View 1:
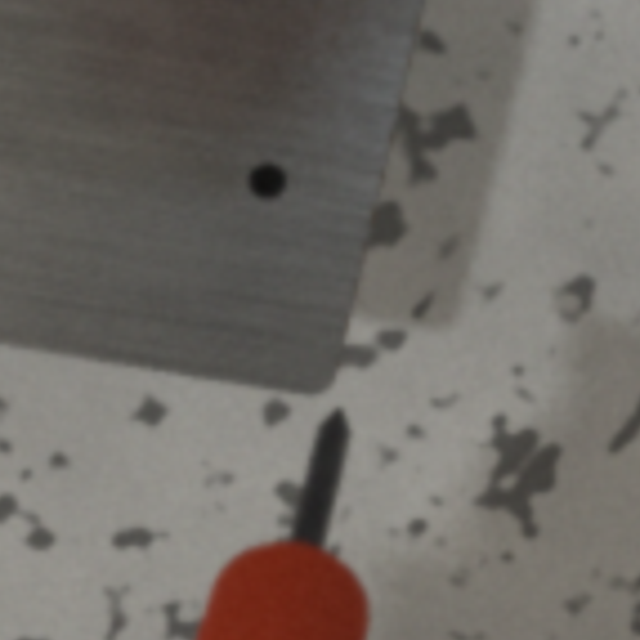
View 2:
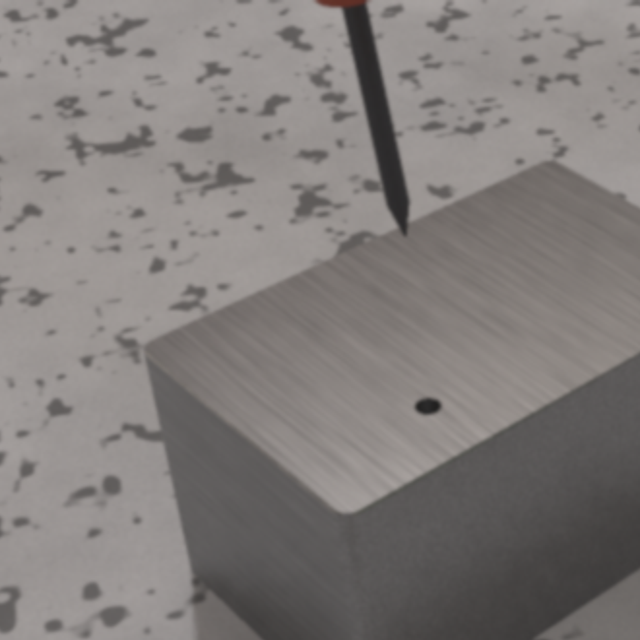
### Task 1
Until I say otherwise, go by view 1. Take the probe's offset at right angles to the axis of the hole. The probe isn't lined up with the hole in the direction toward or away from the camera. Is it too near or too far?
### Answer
Too far
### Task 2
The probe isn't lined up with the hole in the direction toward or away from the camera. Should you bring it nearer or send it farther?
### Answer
Nearer
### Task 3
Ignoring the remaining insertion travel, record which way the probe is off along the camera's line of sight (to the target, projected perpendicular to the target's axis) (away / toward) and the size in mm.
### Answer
Away, 7.4 mm
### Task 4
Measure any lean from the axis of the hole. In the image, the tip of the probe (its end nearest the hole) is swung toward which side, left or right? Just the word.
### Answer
right
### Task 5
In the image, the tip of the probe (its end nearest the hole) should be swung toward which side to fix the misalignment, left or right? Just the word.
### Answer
left
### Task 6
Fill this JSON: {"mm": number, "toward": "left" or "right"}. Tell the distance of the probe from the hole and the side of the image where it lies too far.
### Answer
{"mm": 4.1, "toward": "right"}
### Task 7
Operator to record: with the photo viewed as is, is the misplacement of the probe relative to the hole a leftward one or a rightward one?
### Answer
Rightward
